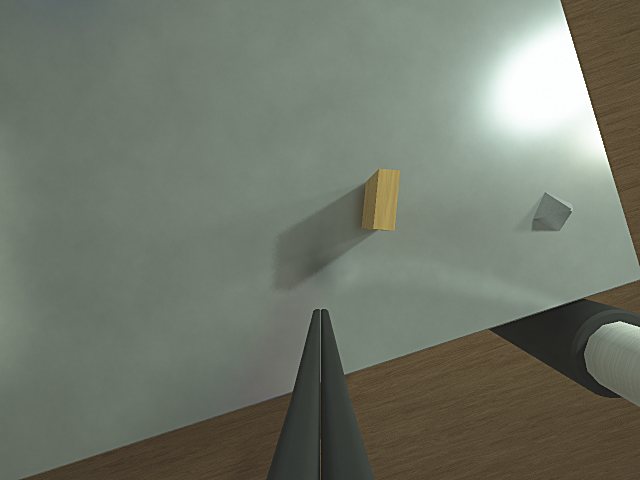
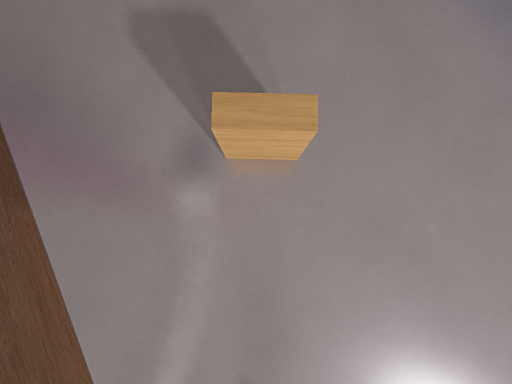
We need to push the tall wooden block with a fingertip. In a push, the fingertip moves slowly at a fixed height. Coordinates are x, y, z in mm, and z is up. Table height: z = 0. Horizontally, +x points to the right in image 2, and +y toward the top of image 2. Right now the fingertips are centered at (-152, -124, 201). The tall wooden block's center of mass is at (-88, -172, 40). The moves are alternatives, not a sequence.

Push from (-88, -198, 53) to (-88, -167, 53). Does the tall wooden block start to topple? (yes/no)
yes

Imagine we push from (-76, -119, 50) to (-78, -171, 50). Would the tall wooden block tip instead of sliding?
Yes

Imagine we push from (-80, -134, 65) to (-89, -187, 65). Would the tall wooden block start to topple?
Yes
